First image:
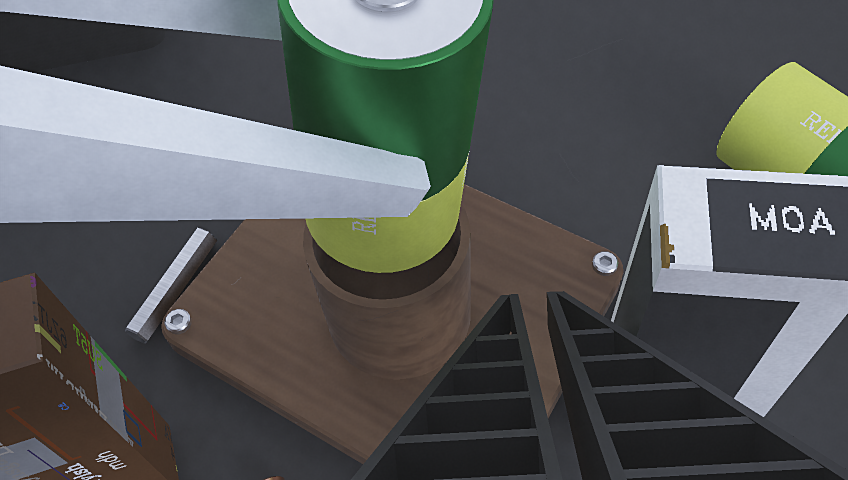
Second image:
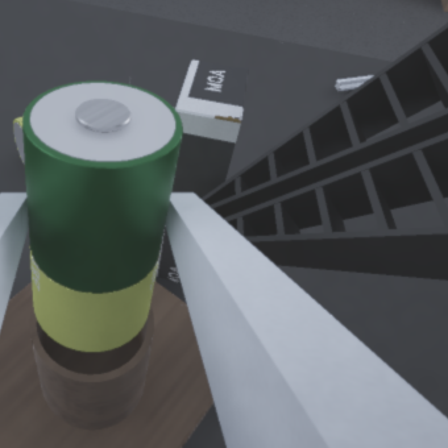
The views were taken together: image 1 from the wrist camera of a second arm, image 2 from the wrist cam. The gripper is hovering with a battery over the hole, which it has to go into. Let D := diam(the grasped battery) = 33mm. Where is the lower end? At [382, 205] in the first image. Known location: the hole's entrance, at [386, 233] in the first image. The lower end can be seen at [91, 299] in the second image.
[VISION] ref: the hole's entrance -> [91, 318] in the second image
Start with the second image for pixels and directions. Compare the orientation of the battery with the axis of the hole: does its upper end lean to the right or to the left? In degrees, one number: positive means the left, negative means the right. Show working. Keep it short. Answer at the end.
Lower end at [91, 299]
50 mm back along its center line: [100, 160]
If it were straight, that would be at [89, 174]
The difference has a component of 11.0 px to the right
At about 4.62 px/mm, that's 11.0 / 4.62 = 2.4 mm
Its upper end leans asin(2.4 / 50) = 3° that way, so its lower end points to the left
Answer: -3

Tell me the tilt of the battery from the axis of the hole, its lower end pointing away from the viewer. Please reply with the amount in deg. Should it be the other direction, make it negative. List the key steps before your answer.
If it were straight, the battery would be seen about 31° from end-on
It's seen about 36° from end-on
Its upper end leans 36 - 31 = 5° away from the viewer, so its lower end points toward the viewer
Answer: -5
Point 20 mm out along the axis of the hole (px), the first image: [377, 180]
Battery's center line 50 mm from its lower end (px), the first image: [385, 37]
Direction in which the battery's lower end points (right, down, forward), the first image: [-0.05, 0.51, 0.86]
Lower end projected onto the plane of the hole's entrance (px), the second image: [91, 318]
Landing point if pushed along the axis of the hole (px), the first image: [386, 233]

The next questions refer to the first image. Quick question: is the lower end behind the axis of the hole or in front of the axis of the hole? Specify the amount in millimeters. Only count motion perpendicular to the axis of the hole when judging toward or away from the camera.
0.0 mm
